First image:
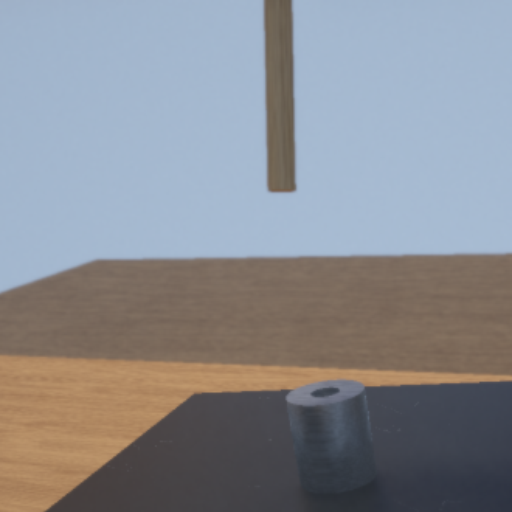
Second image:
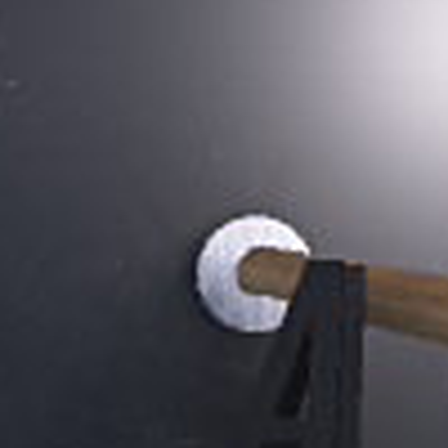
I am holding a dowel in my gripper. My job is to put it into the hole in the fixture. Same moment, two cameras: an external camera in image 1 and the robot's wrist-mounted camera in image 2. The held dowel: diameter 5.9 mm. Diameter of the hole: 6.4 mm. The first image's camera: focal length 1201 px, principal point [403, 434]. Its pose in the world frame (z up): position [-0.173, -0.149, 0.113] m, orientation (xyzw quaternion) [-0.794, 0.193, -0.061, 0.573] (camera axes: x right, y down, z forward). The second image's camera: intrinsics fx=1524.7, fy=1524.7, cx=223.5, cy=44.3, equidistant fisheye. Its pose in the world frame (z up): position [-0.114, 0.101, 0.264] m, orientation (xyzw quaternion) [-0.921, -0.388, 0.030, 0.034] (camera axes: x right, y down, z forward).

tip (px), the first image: [281, 190]
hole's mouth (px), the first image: [325, 392]
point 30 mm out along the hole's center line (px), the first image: [303, 255]
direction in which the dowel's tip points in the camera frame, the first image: [0.01, 1.00, 0.08]
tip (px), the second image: [261, 269]
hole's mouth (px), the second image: [255, 274]
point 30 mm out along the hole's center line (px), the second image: [253, 289]
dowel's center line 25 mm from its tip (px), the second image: [327, 284]
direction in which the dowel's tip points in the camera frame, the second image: [-0.25, 0.08, 0.96]
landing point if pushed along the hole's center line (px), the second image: [262, 251]
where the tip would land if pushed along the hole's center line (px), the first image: [313, 390]

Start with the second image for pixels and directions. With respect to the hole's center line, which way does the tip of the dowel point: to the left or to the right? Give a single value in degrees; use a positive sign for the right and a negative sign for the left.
-16

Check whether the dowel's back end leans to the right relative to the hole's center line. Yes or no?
yes

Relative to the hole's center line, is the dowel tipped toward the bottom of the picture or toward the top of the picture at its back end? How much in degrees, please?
0°

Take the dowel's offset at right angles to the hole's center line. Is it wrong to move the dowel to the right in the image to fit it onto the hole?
Yes

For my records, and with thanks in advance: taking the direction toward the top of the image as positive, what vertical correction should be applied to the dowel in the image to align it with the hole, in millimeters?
-3 mm

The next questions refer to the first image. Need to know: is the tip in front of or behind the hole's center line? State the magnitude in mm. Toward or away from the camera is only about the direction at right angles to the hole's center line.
behind, 3 mm

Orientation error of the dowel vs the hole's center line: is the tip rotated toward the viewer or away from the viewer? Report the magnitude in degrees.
toward, 14°

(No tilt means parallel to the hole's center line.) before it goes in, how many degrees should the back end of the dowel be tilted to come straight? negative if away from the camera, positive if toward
+14°
